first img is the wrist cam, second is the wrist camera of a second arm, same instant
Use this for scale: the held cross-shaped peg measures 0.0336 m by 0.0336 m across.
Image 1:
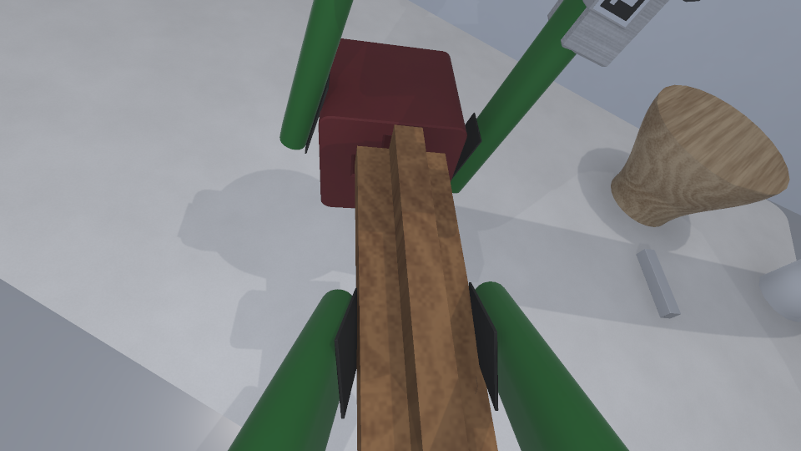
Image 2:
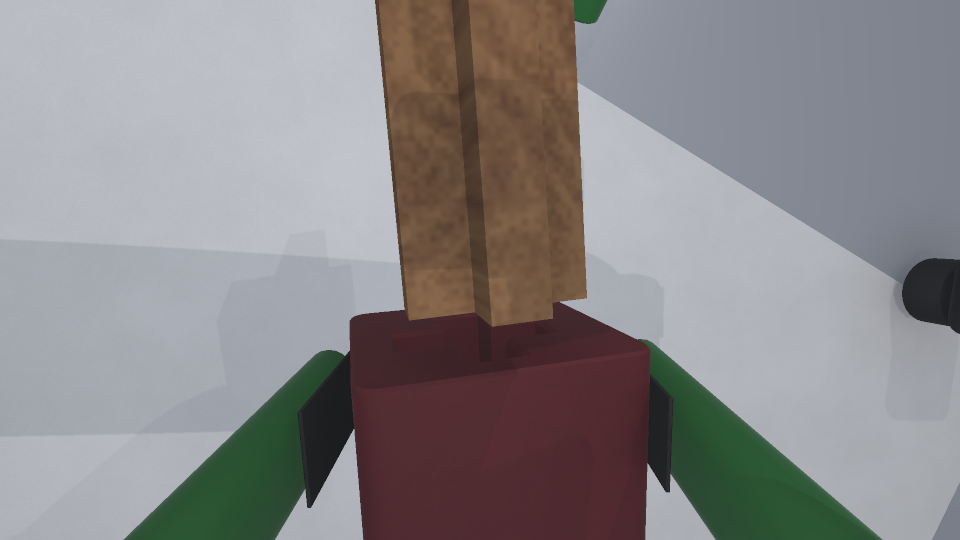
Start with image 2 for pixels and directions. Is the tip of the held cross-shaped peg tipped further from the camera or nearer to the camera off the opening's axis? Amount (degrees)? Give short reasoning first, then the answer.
If it were straight, the held cross-shaped peg would be seen about 77° from end-on
It's seen about 79° from end-on
Its tail end leans 79 - 77 = 2° further from the camera, so its tip points nearer to the camera
Answer: Nearer, 2 degrees
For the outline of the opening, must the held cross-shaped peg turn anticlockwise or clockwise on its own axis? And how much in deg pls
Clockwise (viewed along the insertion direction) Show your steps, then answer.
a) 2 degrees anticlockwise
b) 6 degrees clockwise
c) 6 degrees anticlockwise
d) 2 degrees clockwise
Across its tip, its midline runs from (406, 314) to (575, 294)
Matched to the opening, that would run from (406, 315) to (574, 293)
So it's rolled about 2° clockwise
Answer: a
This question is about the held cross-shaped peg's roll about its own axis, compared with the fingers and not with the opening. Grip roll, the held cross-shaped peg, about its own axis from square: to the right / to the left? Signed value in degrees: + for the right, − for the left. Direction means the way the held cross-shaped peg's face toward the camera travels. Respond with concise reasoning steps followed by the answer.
Across its tip, its midline runs from (406, 314) to (575, 294)
Square in the fingers, that would run from (411, 318) to (565, 291)
So it's rolled about 13° to the left
Answer: -13
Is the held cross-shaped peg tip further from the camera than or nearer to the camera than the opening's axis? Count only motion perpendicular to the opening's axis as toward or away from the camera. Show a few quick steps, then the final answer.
Image 2: tip at (495, 304), opening at (473, 333)
Image 1: tip at (399, 159), opening at (394, 168)
Let g be the gap along the axis, d the offset away from image 2's camera, and s the offset to the right in image 2
s ≈ 4.6 mm
In image 2 it looks 5.3 mm out along the axis: 0.96 g + 0.29 d - 0.01 s = 5.3
In image 1 it looks 2.4 mm across the axis (right is positive): -0.43 d - 0.9 s = 2.4
Solving: g = 10.2 mm, d = -15.2 mm
Answer: Nearer
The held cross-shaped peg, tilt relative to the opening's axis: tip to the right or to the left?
Right
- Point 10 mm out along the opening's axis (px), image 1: (394, 186)
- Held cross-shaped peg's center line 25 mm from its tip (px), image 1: (404, 212)
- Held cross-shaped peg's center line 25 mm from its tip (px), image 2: (485, 171)
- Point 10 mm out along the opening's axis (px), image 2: (472, 290)
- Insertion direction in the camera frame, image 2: [0.03, 0.99, 0.16]
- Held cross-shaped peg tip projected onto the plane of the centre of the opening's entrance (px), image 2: (496, 355)
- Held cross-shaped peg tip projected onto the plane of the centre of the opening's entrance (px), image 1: (398, 140)
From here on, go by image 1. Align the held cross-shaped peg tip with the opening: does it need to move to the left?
Yes
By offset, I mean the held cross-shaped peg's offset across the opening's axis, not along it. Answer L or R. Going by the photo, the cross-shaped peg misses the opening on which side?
R
